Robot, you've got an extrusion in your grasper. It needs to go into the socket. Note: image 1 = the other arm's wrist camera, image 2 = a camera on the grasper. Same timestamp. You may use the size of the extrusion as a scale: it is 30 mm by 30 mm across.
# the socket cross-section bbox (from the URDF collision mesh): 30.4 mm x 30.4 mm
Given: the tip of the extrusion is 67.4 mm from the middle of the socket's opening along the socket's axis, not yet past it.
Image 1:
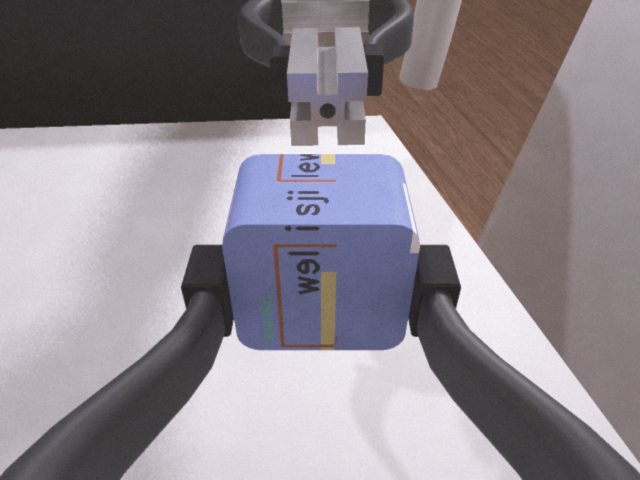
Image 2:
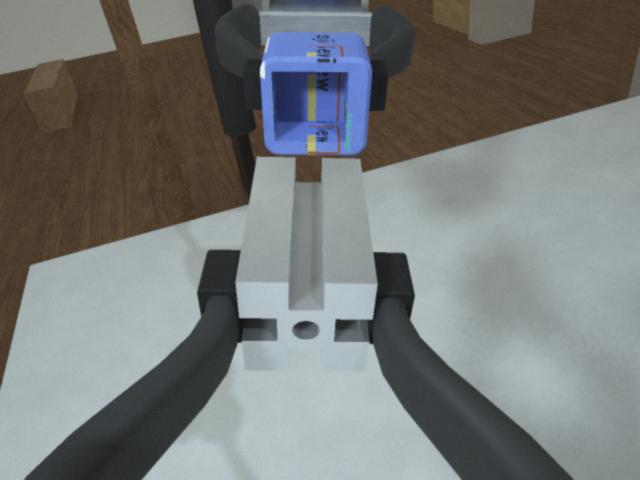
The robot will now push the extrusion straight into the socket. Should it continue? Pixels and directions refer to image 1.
Yes. It's lined up and straight, so push it straight in.
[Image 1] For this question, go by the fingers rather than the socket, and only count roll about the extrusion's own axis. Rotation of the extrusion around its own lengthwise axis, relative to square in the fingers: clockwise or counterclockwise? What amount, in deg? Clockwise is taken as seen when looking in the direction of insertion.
0°
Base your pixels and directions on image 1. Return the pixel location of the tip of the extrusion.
[327, 111]
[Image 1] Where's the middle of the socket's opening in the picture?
[329, 213]
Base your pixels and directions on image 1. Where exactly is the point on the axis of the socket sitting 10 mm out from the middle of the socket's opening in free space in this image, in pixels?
[328, 194]
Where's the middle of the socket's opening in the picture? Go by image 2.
[310, 108]
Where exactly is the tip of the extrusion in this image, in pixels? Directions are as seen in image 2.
[308, 200]
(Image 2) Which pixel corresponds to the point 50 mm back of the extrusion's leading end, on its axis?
[306, 320]
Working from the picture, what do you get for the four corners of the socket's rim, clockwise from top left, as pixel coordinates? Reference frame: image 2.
[271, 71], [348, 72], [345, 142], [274, 141]
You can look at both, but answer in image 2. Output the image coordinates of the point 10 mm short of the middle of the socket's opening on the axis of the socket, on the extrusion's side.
[309, 119]
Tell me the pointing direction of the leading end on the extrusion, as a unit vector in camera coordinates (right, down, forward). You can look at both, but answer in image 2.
[-0.01, -0.64, 0.77]
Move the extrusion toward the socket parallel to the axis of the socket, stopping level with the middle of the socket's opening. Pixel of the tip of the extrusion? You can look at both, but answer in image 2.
[309, 108]
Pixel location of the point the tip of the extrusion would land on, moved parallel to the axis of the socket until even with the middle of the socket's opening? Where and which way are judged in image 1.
[330, 213]
